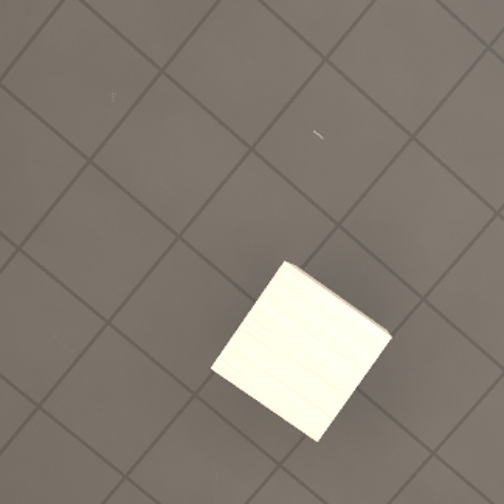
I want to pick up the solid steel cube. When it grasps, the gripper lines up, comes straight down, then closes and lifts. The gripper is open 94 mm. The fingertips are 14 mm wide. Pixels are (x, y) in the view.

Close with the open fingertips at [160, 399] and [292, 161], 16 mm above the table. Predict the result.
The fingers miss it, and close on air.
